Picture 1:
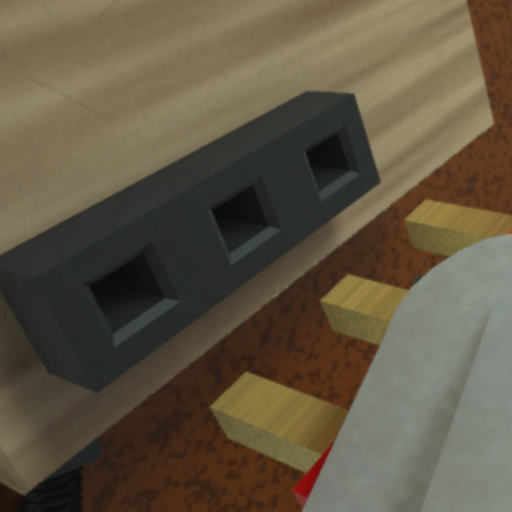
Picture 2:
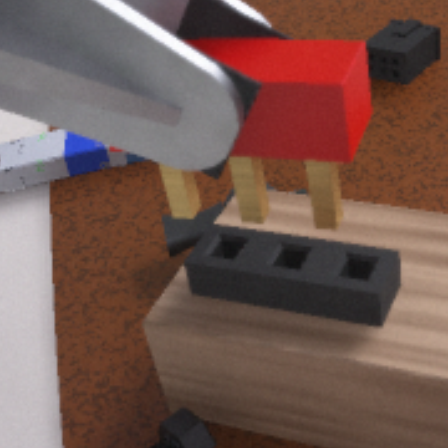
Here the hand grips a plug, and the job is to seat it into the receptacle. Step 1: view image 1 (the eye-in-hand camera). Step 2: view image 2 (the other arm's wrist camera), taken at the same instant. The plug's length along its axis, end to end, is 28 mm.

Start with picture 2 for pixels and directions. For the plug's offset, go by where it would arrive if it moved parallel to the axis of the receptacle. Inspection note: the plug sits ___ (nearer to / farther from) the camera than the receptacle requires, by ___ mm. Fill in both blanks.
Nearer to, 4 mm
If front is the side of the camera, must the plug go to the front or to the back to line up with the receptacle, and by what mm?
To the back, 4 mm.
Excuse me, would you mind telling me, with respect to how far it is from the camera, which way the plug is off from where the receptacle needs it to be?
Too near the camera
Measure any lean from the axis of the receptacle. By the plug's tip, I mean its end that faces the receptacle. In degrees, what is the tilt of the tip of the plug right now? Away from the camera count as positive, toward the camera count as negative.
+2.0°
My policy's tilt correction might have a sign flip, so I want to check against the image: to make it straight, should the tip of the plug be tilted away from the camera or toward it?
The tip should be tilted toward the camera.
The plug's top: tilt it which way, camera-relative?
Away from the camera.
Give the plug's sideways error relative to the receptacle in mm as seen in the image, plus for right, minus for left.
-4 mm
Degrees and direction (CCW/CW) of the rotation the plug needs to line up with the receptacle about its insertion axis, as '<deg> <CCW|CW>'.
4.5 CW
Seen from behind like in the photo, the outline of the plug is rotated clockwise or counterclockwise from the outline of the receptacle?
counterclockwise
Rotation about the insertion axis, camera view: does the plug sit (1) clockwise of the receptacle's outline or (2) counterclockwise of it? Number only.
2
